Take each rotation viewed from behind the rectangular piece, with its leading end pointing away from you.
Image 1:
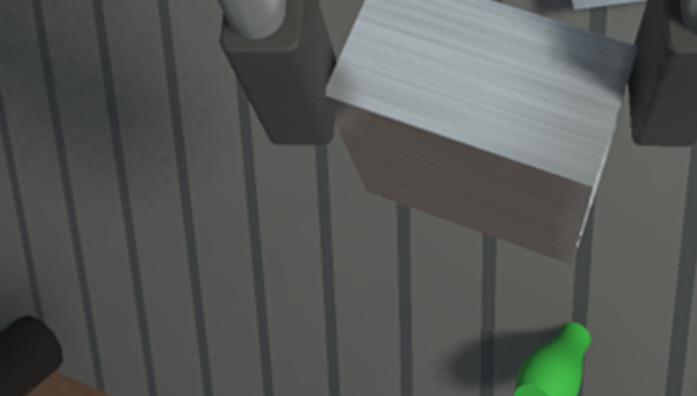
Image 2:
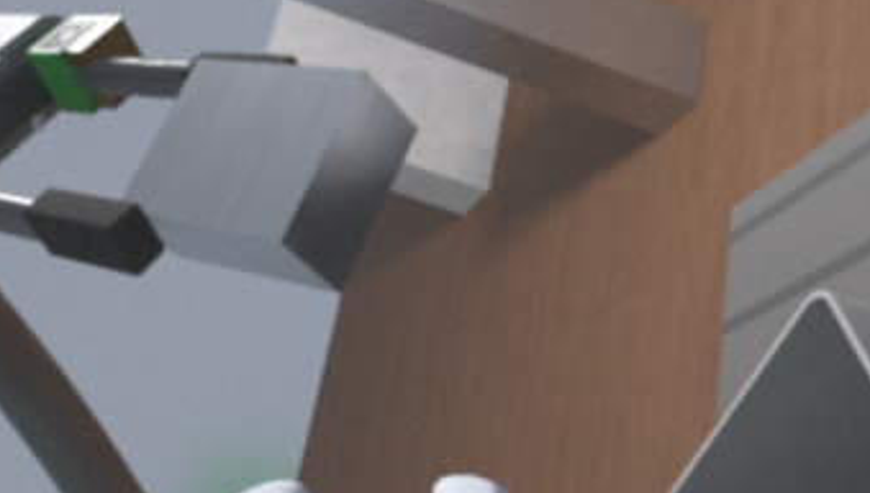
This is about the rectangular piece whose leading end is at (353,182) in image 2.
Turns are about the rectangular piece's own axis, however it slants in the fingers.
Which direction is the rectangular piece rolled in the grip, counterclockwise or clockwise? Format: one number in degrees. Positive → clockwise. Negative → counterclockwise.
20
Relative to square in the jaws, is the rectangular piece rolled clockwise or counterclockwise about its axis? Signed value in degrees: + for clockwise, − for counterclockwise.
20
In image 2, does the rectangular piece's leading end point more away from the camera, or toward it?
Toward
